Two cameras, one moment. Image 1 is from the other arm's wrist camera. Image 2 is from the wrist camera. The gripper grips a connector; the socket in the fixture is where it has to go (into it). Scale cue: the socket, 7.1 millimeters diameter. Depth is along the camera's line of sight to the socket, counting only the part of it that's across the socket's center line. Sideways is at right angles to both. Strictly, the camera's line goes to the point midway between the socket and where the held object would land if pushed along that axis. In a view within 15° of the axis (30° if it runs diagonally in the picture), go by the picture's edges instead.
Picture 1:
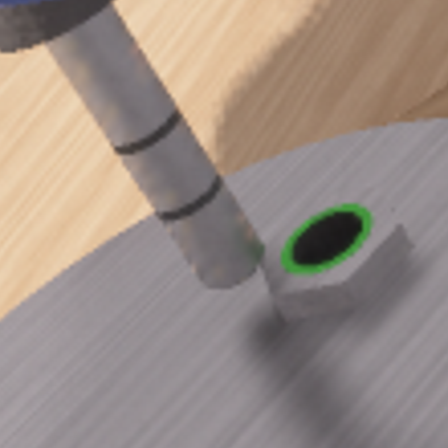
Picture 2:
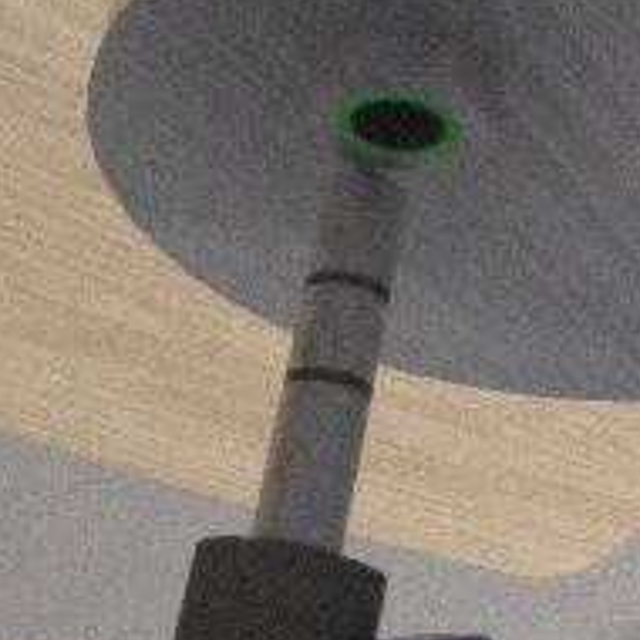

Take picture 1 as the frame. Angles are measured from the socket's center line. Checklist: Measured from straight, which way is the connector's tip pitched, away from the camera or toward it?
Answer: The tip is pitched 1.9° toward the camera.
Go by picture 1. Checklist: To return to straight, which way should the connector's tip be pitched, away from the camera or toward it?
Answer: The tip should be pitched 1.9° away from the camera.
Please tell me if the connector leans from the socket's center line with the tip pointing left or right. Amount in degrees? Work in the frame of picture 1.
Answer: Right, 1.0 deg
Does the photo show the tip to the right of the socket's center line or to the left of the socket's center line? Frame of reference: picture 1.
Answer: Left
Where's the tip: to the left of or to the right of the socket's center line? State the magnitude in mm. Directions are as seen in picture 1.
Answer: Left, 8 mm
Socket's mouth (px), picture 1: (326, 238)
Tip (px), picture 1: (238, 271)
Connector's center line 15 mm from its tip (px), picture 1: (156, 144)
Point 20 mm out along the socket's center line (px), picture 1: (226, 64)
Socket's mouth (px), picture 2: (398, 126)
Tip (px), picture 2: (368, 183)
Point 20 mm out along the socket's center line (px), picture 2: (359, 386)
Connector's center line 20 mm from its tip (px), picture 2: (319, 429)
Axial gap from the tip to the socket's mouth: 0 mm
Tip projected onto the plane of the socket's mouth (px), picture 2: (368, 180)
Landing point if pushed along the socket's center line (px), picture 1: (239, 273)
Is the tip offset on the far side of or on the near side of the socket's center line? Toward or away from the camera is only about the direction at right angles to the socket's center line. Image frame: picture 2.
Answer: Far side
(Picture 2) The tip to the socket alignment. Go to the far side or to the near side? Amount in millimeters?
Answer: Near side, 9 mm
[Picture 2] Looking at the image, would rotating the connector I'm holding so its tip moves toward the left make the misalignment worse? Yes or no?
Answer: No
